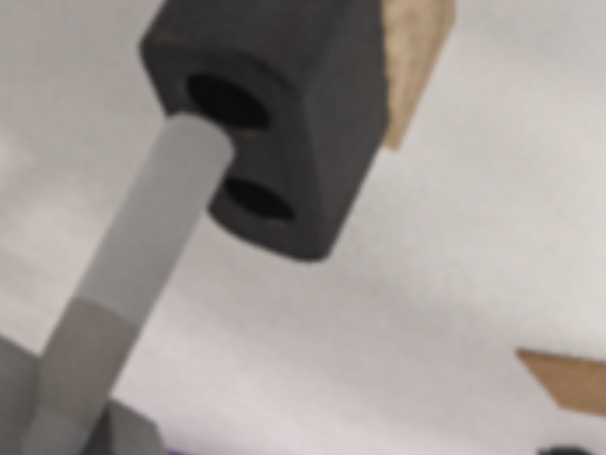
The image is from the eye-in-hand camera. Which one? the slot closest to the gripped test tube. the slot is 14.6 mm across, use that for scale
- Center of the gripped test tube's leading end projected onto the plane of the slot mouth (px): [221, 97]
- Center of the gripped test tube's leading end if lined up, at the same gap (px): [206, 141]
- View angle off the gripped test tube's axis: 66 degrees
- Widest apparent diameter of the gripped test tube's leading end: 67 px
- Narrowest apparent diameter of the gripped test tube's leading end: 27 px
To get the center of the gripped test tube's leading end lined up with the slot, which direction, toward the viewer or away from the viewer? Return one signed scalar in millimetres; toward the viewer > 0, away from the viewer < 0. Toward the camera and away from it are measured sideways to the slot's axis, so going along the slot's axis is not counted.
-1.3
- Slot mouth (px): [226, 104]
